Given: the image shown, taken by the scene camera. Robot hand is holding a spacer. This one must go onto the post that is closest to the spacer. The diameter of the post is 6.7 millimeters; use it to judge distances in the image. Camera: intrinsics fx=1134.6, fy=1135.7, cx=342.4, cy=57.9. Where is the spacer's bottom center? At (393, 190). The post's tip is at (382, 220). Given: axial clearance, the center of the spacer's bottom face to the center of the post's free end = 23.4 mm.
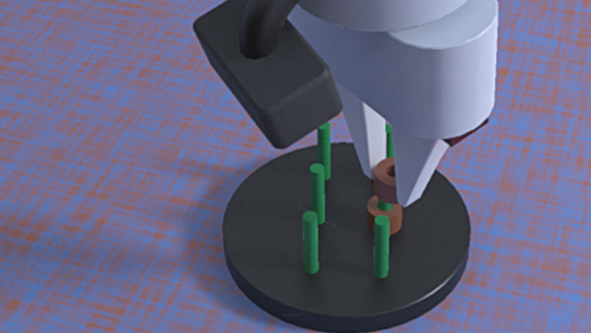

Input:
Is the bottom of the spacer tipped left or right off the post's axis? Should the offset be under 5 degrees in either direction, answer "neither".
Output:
neither
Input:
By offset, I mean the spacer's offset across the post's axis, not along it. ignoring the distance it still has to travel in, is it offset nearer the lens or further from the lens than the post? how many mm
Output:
nearer the lens, 5.4 mm
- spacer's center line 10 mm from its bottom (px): (394, 174)
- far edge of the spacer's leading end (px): (394, 176)
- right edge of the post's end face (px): (389, 220)
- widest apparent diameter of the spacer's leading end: 39 px
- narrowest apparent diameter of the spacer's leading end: 28 px
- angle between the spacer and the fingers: 4 degrees
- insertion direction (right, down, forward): [0.00, 0.81, 0.59]
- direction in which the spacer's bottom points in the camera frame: [0.00, 0.77, 0.64]
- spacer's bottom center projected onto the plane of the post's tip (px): (392, 228)
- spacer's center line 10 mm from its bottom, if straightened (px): (394, 173)
